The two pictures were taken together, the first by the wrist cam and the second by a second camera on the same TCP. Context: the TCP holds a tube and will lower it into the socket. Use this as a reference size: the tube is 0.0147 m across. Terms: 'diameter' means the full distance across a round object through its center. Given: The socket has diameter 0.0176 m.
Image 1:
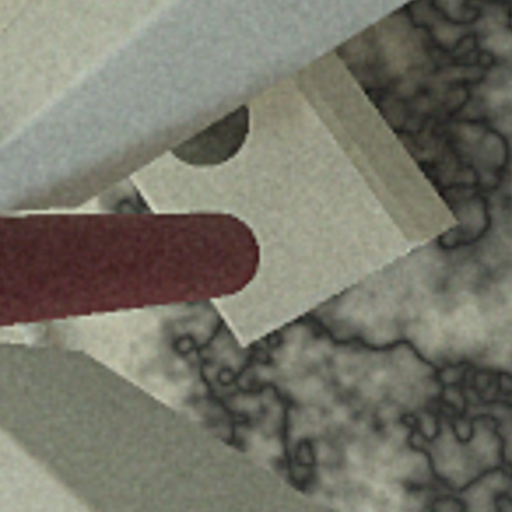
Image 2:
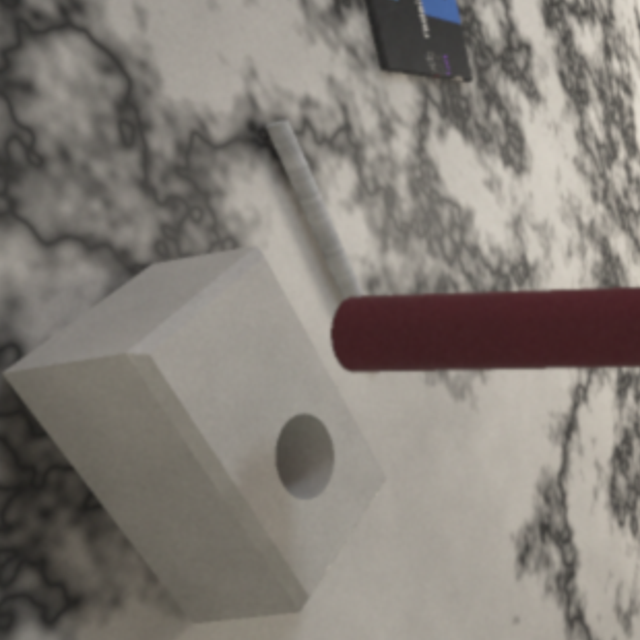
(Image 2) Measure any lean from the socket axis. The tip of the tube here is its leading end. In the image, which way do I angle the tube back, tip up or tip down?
Tip down

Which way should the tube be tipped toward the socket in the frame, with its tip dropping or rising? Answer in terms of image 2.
dropping

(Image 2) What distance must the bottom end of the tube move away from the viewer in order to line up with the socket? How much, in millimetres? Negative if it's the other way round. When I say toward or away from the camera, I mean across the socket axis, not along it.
9.4

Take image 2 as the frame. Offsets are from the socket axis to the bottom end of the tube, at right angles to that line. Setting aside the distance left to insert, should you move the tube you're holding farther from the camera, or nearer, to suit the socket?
Farther

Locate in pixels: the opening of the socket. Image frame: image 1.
(203, 120)

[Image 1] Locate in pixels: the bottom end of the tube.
(217, 254)

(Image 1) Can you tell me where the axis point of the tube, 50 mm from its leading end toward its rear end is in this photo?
(87, 264)

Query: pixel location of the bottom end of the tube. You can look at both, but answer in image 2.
(355, 334)

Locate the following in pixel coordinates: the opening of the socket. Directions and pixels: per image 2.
(306, 456)

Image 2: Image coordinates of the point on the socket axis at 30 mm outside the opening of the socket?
(440, 437)

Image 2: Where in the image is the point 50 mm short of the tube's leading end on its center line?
(603, 327)

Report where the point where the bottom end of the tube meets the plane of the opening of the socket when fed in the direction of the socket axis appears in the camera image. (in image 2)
(259, 349)

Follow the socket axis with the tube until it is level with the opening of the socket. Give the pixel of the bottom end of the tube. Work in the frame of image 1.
(259, 238)
